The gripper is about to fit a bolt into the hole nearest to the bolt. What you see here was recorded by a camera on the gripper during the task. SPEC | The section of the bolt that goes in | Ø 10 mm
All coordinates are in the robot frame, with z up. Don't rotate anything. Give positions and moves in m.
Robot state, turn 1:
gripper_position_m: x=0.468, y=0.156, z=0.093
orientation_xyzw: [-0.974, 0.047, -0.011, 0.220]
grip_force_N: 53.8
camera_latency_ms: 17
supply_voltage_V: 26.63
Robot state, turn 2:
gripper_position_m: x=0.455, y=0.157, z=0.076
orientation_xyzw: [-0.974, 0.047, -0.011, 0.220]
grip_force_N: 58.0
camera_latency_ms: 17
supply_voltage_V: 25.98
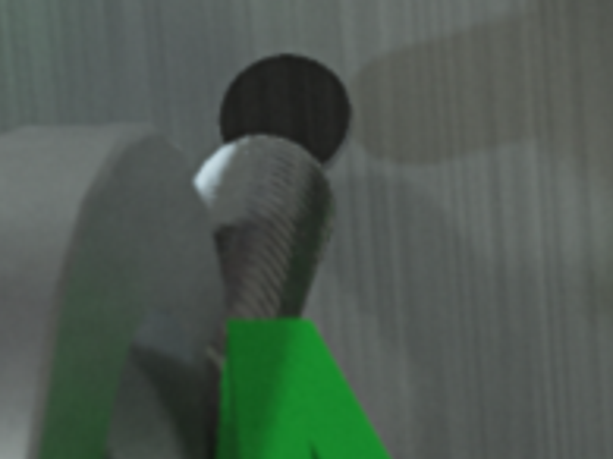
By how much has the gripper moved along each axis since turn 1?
x=-0.013, y=0.001, z=-0.017

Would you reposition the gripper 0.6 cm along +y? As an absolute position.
x=0.455, y=0.163, z=0.076
